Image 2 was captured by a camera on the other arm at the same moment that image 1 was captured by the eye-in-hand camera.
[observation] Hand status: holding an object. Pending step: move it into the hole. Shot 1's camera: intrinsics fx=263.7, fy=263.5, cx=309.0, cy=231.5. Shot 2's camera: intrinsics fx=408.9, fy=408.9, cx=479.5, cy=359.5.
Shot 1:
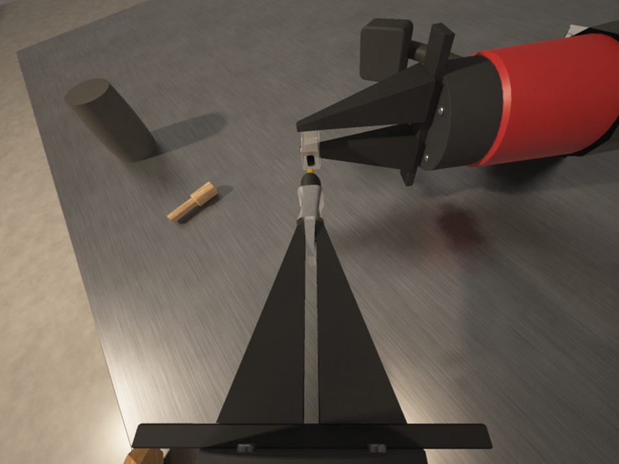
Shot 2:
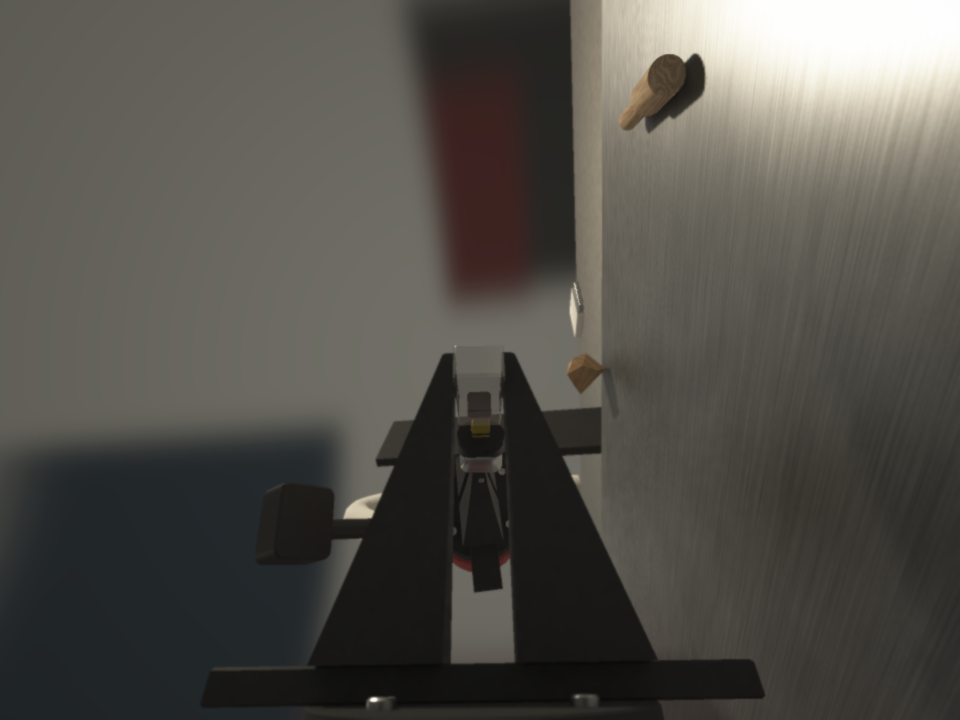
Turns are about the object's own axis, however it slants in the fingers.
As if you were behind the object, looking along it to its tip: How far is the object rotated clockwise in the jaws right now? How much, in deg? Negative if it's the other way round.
-6
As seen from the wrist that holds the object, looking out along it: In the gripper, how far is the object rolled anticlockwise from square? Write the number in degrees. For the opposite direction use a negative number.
6
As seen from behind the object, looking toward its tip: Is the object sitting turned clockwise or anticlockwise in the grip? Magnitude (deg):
Anticlockwise, 6 degrees
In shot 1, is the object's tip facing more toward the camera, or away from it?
Away
